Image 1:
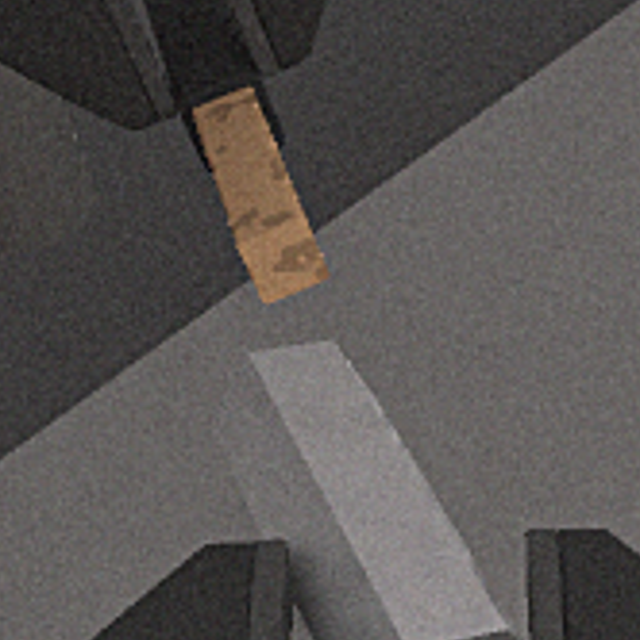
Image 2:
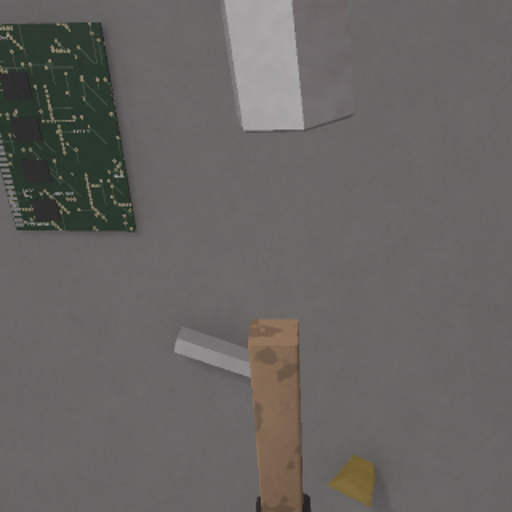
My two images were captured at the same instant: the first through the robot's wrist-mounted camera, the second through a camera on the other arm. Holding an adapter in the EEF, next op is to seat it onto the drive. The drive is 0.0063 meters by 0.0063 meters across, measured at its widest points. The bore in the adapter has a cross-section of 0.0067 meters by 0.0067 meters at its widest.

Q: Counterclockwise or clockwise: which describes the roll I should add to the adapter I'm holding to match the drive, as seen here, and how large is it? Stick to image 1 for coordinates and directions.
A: Counterclockwise, 19.6°.

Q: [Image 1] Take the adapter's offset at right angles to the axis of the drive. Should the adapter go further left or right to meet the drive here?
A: right

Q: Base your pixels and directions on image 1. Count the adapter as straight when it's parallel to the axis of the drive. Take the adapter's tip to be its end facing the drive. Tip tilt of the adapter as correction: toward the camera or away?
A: As correction, the tip should be tilted 5.7° away from the camera.

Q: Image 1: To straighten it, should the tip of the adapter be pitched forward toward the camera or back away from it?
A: The tip should be pitched back away from the camera.

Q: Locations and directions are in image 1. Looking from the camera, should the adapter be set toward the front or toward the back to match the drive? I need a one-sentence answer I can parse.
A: It should be set toward the back.

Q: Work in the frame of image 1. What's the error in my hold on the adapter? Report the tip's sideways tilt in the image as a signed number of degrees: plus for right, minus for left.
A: -6.0°

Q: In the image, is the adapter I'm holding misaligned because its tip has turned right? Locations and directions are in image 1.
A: No

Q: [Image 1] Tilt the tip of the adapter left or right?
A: Right
